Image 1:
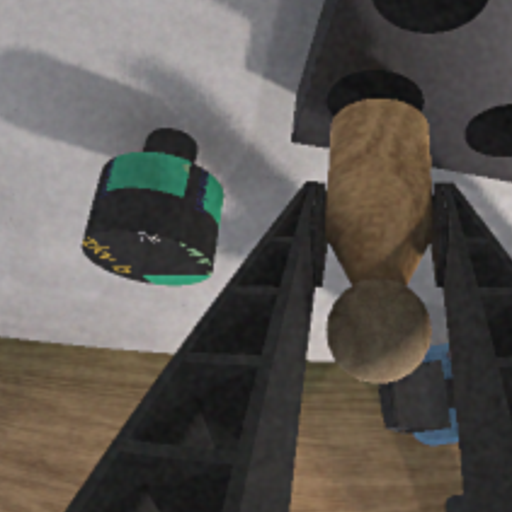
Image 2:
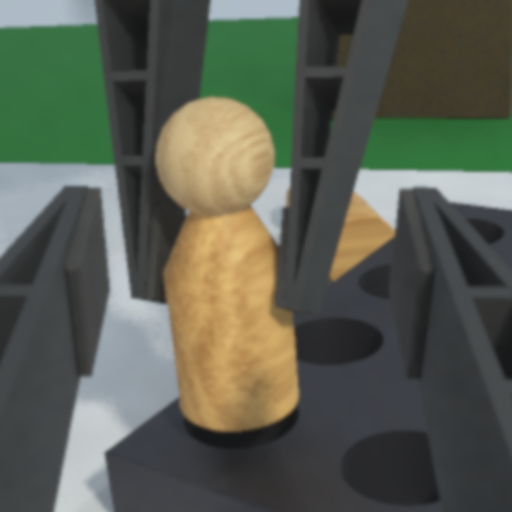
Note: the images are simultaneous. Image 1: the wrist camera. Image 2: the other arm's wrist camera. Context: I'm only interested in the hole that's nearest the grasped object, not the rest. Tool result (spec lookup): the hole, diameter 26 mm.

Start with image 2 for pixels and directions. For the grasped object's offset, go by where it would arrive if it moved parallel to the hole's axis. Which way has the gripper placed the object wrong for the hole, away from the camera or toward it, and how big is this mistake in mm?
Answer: Toward the camera, 3 mm.
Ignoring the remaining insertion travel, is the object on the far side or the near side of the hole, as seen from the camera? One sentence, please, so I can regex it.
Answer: It is on the near side.
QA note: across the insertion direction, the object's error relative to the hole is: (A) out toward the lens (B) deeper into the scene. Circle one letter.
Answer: A
